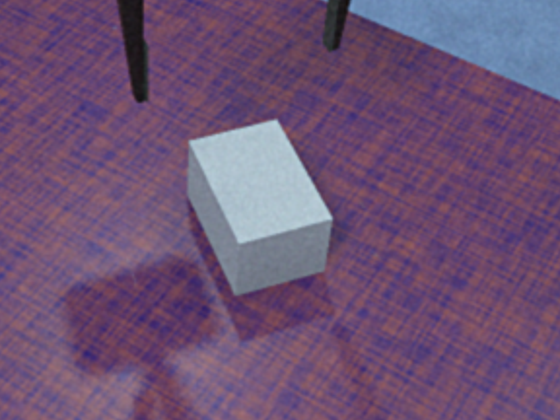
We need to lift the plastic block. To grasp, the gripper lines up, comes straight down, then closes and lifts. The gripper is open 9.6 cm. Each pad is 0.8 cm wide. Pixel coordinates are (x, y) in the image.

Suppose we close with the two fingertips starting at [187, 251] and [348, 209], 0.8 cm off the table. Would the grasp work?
Yes.
